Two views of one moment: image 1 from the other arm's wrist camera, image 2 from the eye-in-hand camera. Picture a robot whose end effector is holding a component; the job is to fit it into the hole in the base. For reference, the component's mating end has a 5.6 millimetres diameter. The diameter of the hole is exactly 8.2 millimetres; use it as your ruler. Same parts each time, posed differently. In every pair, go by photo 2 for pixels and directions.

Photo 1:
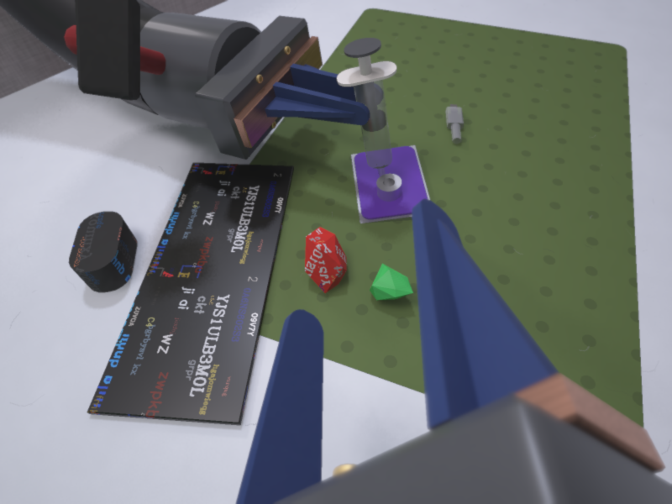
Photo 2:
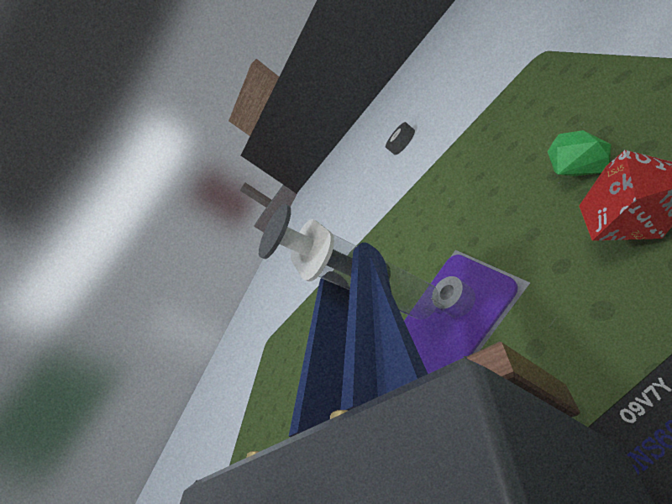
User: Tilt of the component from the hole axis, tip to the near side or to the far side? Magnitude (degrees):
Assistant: 4 degrees to the far side
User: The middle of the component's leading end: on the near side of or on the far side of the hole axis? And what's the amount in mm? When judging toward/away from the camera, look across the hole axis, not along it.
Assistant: 3.6 mm to the near side

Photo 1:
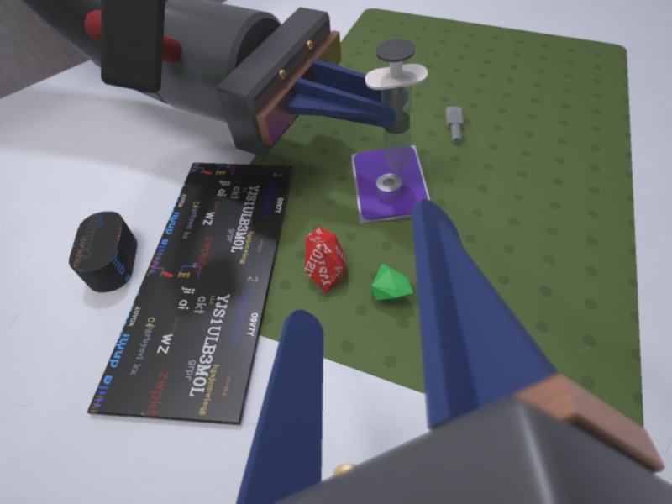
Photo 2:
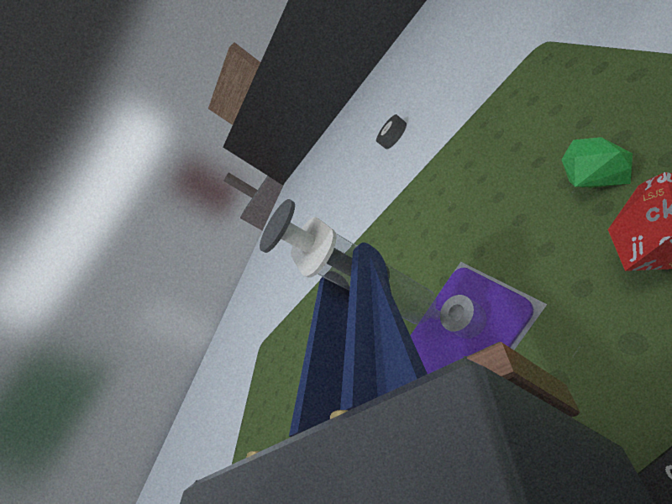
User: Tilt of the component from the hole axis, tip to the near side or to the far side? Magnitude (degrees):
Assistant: 0 degrees
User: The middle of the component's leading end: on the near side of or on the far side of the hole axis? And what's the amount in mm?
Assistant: 7.8 mm to the far side

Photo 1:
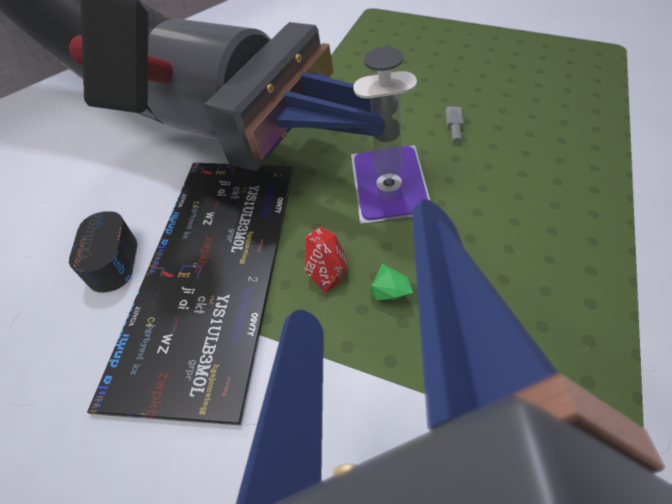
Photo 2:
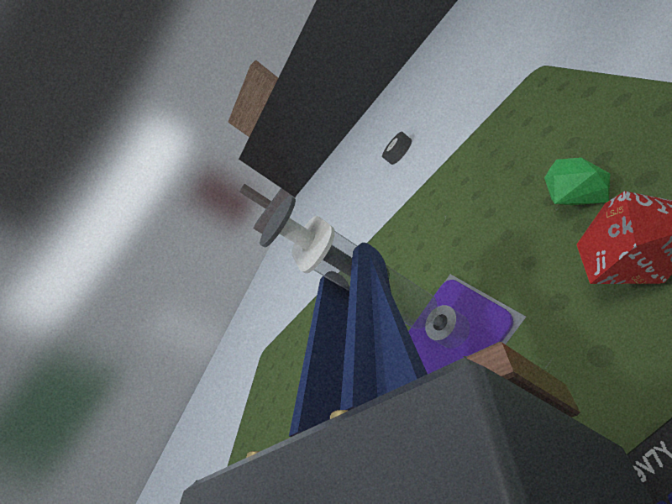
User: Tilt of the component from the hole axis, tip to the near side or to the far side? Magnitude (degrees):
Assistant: 0 degrees
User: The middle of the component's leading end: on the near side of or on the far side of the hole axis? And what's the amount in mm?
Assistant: 0.0 mm

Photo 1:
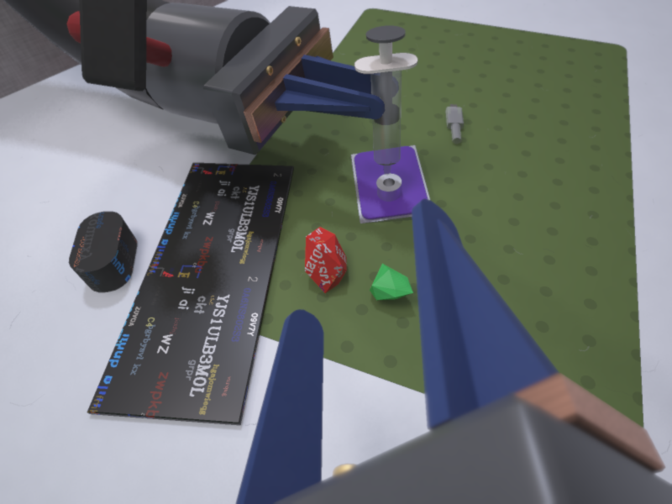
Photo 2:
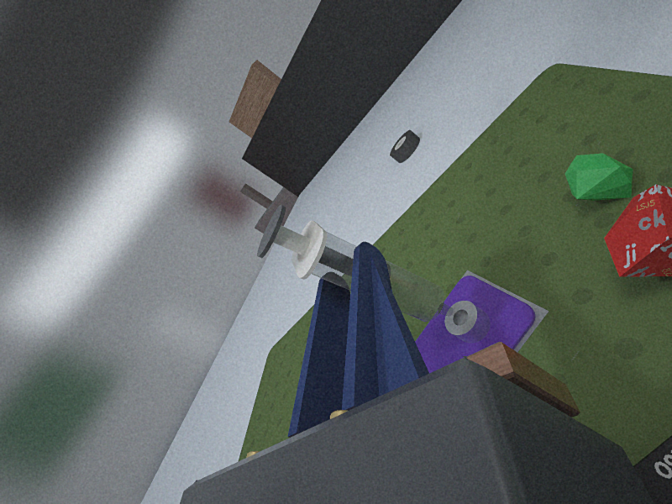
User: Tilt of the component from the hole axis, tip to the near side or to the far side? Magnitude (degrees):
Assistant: 3 degrees to the near side
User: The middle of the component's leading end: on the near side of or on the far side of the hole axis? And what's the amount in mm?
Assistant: 0.9 mm to the near side

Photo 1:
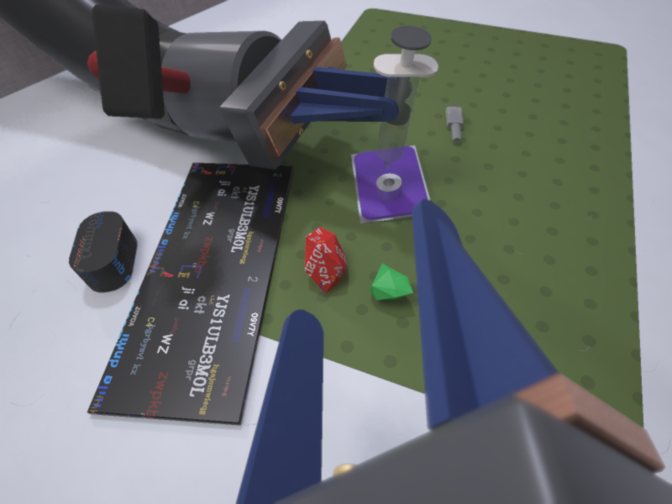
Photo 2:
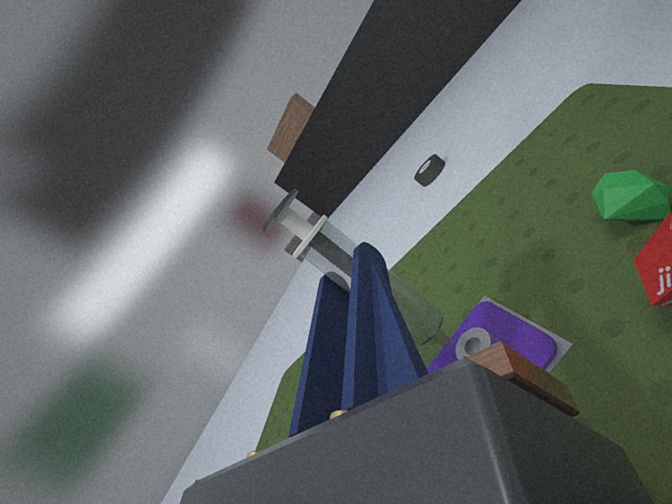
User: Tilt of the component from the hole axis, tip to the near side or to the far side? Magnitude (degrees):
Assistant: 9 degrees to the near side
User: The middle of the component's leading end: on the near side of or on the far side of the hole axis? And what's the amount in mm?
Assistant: 0.1 mm to the far side
